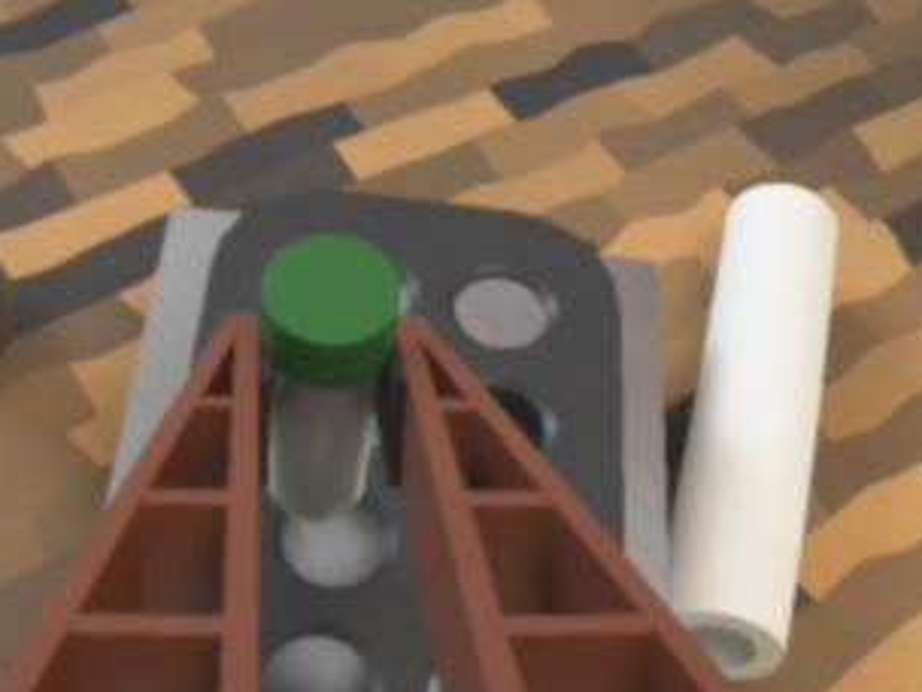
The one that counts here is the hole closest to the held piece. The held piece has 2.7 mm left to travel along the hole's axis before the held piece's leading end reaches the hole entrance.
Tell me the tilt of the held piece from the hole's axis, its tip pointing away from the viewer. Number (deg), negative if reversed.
0
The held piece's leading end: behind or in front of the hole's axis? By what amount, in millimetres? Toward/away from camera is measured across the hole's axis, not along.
0 mm
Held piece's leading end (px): (311,521)
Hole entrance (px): (334,535)
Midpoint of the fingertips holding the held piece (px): (323,364)
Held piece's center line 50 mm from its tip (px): (330,294)
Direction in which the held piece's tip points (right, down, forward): [-0.03, 0.57, 0.82]
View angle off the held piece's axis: 30 degrees
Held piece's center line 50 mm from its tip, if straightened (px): (330,294)
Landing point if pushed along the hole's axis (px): (311,531)
